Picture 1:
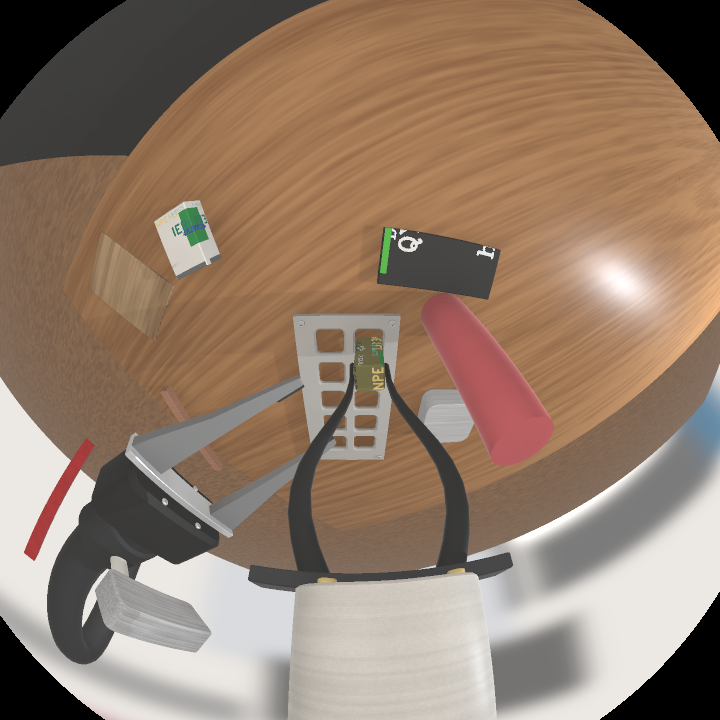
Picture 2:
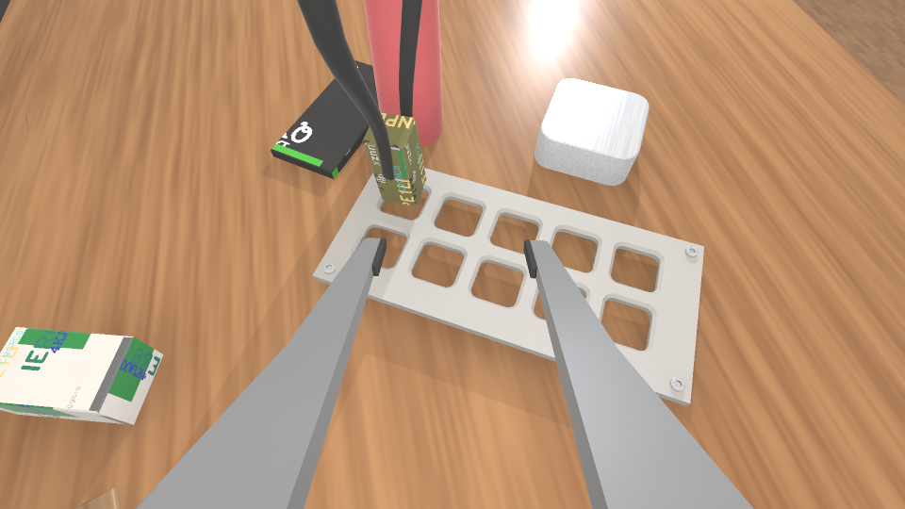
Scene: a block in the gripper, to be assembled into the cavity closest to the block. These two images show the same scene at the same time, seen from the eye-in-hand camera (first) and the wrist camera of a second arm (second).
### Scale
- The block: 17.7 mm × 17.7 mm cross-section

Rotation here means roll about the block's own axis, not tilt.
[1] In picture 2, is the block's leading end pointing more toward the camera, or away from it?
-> Away

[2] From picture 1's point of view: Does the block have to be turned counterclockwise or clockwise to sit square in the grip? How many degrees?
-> Clockwise, 5°

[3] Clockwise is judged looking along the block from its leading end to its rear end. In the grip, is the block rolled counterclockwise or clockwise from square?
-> Clockwise

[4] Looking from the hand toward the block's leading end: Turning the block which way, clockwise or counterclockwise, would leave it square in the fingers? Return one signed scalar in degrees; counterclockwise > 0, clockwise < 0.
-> -5
